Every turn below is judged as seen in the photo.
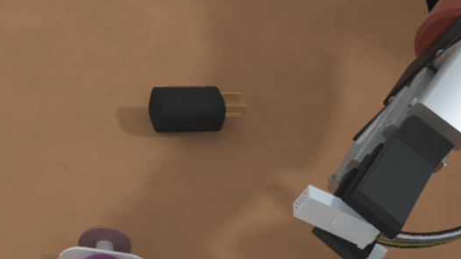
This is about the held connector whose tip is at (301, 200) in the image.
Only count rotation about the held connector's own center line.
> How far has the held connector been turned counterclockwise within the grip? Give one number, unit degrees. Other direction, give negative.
7
